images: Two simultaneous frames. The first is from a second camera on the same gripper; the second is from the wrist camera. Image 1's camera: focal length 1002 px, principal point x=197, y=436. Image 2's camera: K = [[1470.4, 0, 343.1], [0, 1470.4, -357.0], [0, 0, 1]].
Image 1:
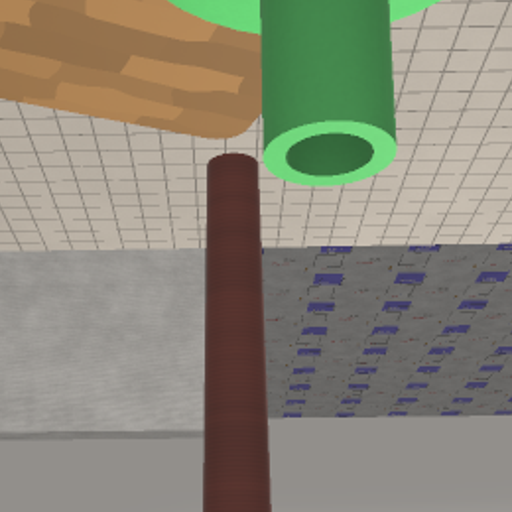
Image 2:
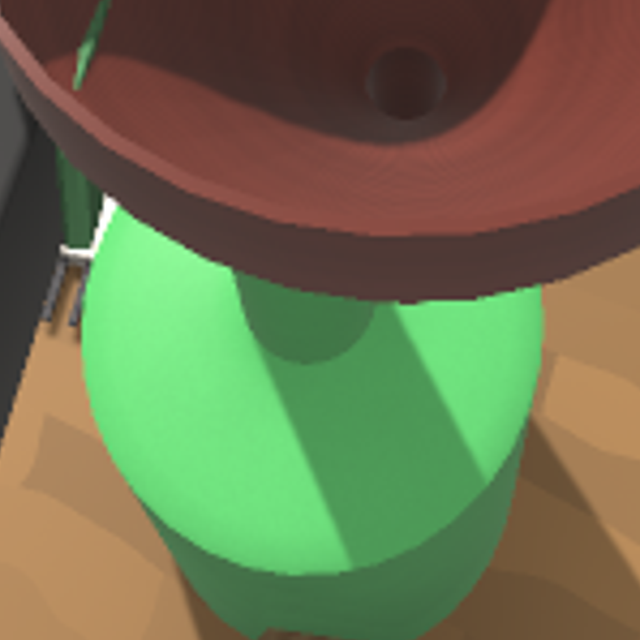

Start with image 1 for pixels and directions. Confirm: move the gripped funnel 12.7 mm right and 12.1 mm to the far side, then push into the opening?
Yes. It's already straight, so go ahead.
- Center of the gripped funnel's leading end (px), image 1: x=232, y=165
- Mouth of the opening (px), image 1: x=329, y=155
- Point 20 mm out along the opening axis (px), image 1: x=334, y=292
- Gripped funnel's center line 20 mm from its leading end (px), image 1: x=234, y=316
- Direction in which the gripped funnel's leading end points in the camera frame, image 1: [0.00, -0.98, 0.22]
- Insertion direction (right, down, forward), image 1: [0.00, -0.98, 0.22]
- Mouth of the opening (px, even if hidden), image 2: x=293, y=194
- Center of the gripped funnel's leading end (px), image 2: x=408, y=274
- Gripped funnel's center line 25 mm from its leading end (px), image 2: x=407, y=184
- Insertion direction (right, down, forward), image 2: [0.04, 0.66, 0.75]
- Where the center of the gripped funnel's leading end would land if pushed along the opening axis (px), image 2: x=408, y=296
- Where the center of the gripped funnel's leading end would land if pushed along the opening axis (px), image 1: x=232, y=114
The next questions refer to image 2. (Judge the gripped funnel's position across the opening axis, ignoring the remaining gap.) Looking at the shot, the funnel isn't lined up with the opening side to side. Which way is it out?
Right
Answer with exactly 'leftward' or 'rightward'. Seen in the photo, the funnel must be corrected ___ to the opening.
leftward
